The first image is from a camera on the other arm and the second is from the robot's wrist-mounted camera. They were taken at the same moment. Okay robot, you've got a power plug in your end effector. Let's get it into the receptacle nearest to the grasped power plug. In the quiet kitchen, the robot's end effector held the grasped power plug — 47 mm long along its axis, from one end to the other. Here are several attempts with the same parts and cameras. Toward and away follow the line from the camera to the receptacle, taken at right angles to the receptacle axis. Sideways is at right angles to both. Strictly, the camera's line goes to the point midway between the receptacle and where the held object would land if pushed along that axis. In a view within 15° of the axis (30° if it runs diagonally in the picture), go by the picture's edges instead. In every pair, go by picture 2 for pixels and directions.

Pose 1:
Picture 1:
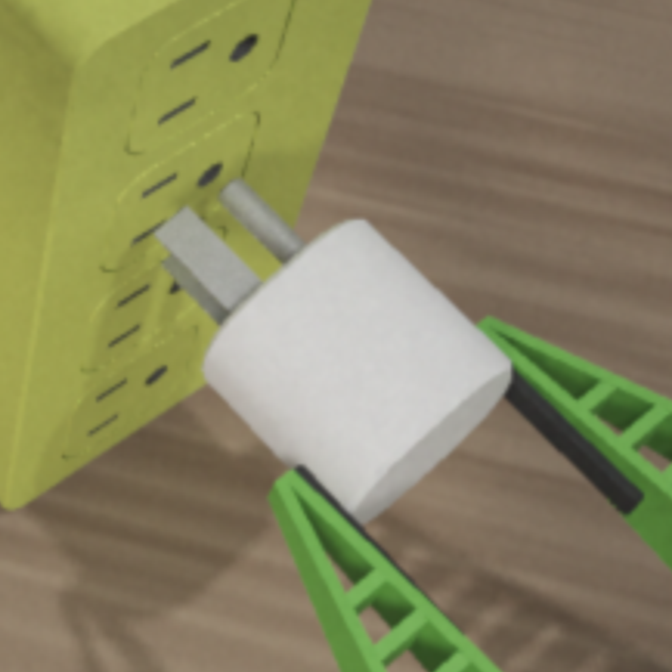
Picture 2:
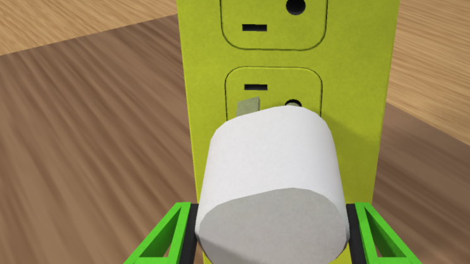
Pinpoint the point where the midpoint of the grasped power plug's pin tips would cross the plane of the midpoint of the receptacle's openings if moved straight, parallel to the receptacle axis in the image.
[273, 106]

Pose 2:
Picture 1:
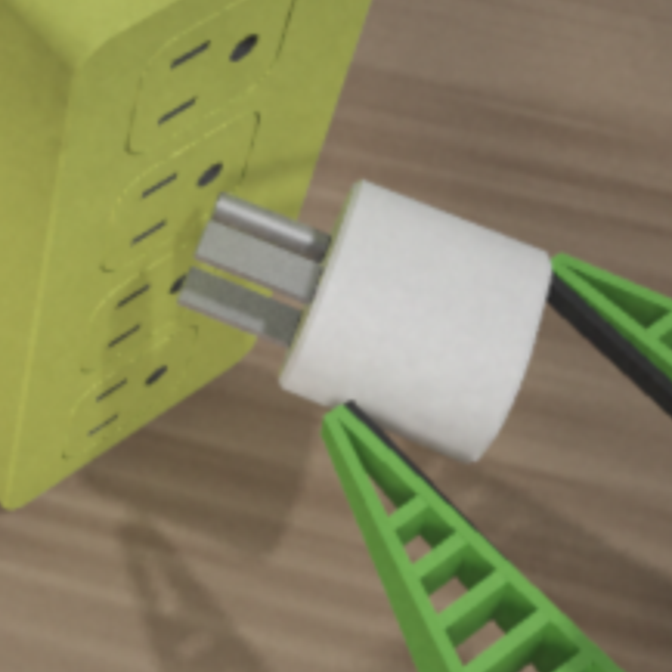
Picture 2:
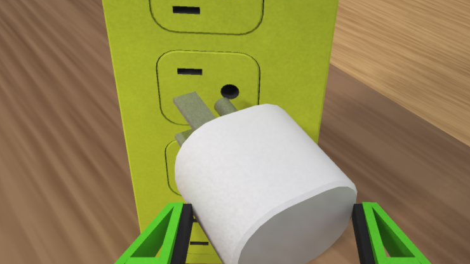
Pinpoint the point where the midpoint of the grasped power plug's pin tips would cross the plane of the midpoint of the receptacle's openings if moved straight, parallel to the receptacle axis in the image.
[204, 94]

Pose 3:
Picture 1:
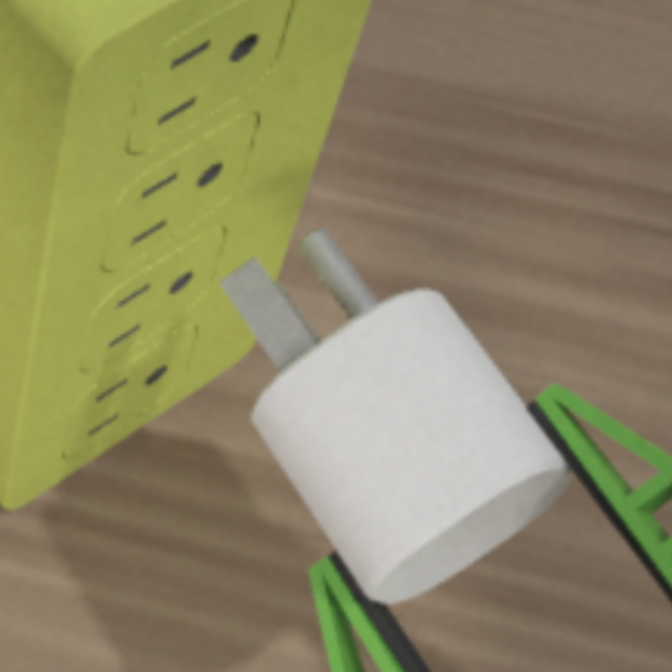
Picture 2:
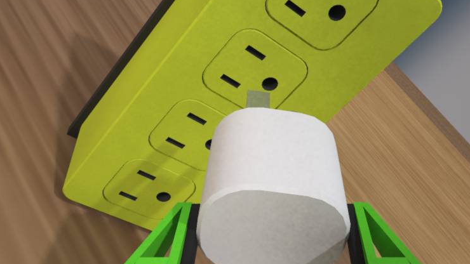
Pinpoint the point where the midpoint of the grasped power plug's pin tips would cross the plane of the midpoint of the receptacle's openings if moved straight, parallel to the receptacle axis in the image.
[266, 80]

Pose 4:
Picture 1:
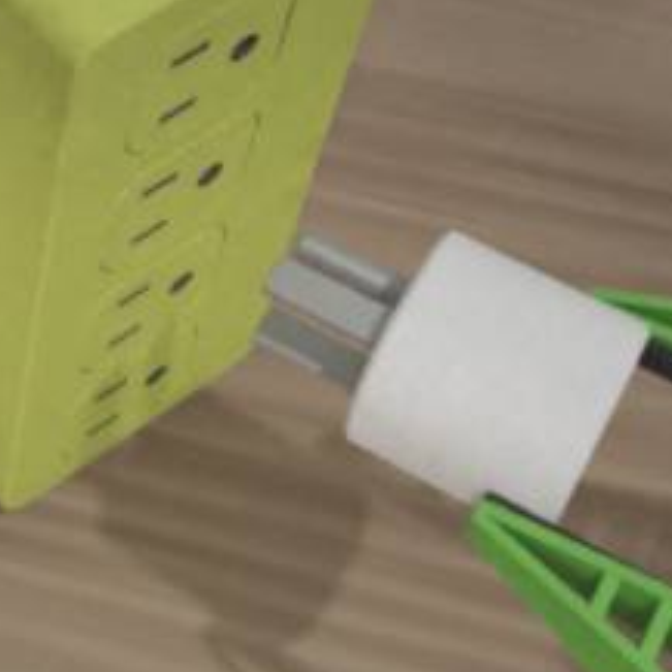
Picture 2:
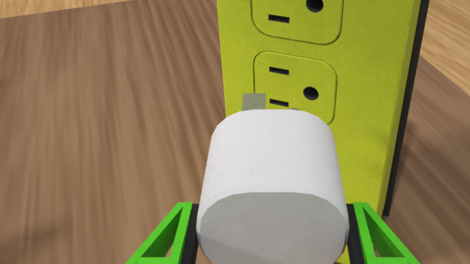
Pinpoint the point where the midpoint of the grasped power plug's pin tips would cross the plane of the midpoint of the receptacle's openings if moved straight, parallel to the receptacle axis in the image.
[295, 77]
